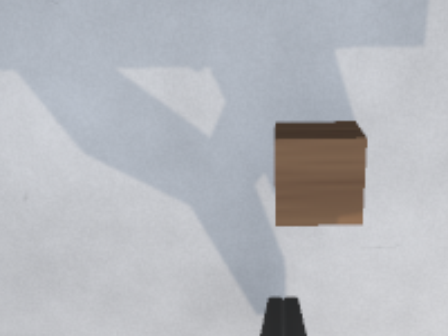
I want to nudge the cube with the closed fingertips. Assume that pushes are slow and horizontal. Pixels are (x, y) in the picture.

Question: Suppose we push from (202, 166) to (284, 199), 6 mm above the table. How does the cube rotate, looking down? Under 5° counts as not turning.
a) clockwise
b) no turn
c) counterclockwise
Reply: c
